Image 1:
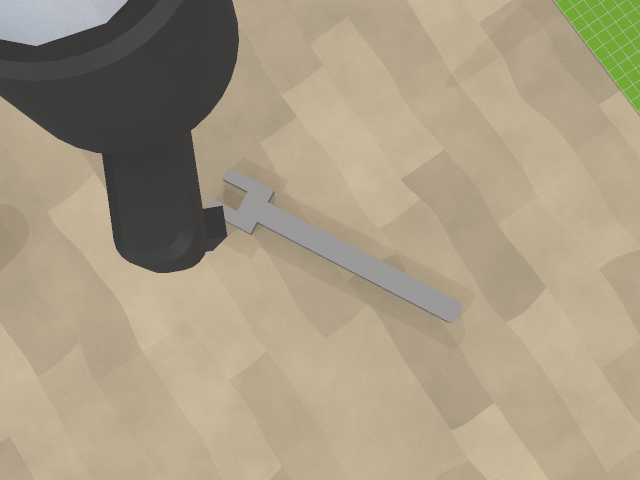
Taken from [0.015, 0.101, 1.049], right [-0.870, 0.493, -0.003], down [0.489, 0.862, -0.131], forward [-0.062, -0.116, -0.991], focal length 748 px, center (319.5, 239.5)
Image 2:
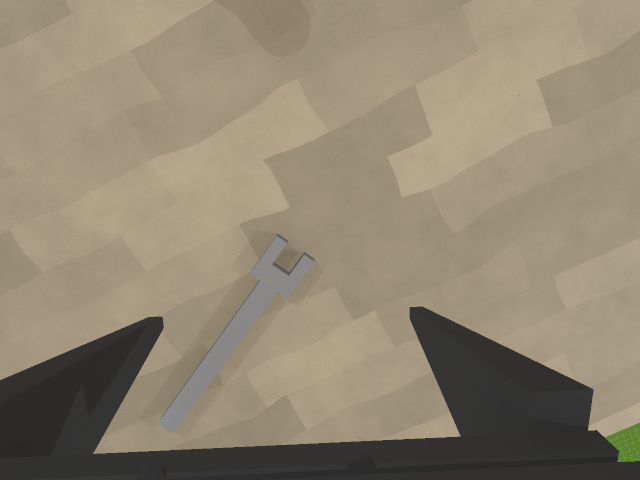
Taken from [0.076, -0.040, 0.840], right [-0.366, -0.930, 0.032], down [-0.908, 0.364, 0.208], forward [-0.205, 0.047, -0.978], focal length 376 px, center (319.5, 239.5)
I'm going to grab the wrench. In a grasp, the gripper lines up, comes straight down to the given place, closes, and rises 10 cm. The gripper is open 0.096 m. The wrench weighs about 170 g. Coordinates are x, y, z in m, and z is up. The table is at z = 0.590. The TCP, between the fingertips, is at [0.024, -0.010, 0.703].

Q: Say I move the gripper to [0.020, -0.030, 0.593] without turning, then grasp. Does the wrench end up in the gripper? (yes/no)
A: no
